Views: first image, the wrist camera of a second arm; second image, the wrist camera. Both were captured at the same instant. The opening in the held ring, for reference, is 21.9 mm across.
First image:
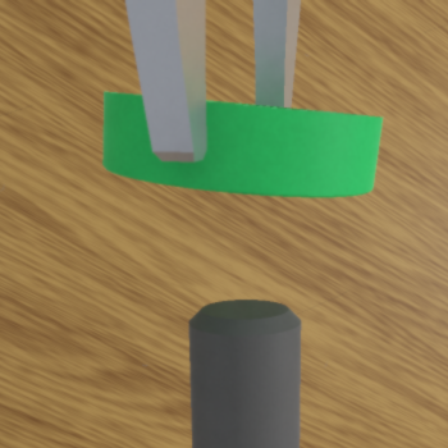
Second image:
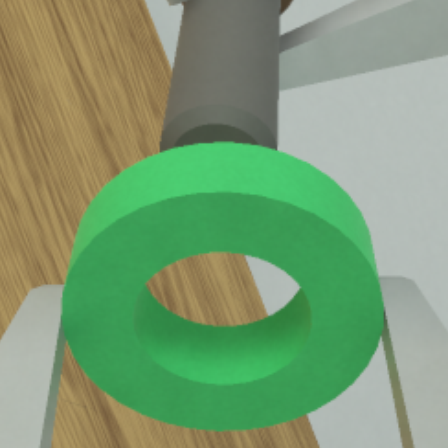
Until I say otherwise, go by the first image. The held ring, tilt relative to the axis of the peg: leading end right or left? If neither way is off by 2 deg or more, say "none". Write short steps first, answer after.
Leading end at (239, 176)
10 mm back along its center line: (244, 105)
If it were straight, that would be at (238, 105)
The difference has a component of 6.3 px right
At about 6.94 px/mm, that's 6.3 / 6.94 = 0.9 mm
Its back end leans asin(0.9 / 10) = 5° that way, so its leading end points left
Final answer: left

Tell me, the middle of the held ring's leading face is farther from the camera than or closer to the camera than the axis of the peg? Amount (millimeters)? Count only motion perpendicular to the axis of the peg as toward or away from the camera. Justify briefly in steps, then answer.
The first image: leading end at (239, 176), peg at (244, 308)
The second image: leading end at (223, 265), peg at (217, 159)
Let g be the gap along the axis, d the offset away from the first image's camera, and s the offset to the right in the first image
s ≈ -0.7 mm
In the first image it looks 19.6 mm out along the axis: 0.97 g + 0.23 d = 19.6
In the second image it looks 2.1 mm across the axis (right is positive): -0.93 d - 0.38 s = 2.1
Solving: g = 20.7 mm, d = -2.0 mm
Final answer: closer, 2.0 mm

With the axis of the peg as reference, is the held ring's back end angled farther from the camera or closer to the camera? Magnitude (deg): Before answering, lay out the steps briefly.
If it were straight, the held ring would be seen about 88° from end-on
It's seen about 84° from end-on
Its back end leans 88 - 84 = 4° closer to the camera, so its leading end points farther from the camera
Final answer: closer, 4 deg
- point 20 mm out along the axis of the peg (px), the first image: (243, 179)
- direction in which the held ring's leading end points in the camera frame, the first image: [-0.09, 0.95, 0.30]
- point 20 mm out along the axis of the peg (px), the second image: (207, 260)
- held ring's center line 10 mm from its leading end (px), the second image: (222, 320)
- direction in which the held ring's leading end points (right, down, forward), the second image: [0.01, -0.49, 0.87]
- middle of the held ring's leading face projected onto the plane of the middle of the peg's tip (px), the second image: (231, 160)
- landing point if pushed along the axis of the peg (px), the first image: (240, 311)
